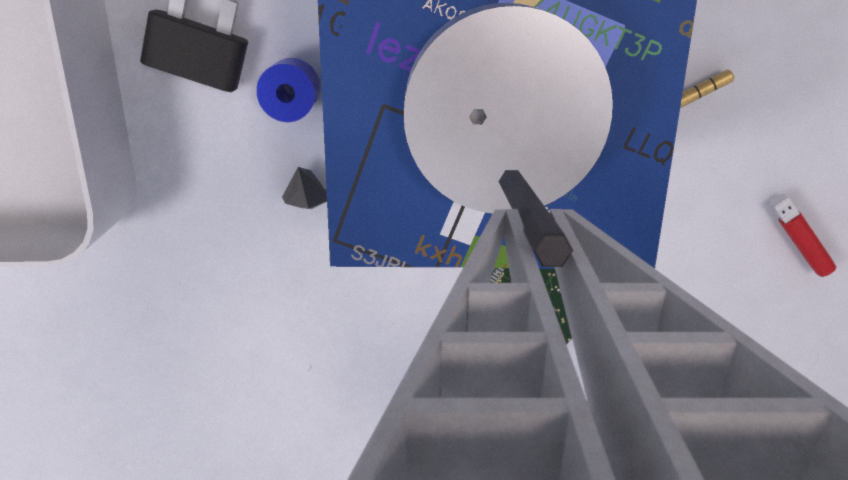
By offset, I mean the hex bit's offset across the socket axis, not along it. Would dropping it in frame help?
Yes
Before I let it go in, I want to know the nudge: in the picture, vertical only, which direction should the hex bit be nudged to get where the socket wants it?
Down
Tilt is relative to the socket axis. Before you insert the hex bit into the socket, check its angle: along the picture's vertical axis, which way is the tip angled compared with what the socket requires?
Down
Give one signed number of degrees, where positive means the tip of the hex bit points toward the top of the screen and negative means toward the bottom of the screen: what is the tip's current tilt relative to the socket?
-8
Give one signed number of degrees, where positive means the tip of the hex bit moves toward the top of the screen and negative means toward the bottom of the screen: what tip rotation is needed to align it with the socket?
8
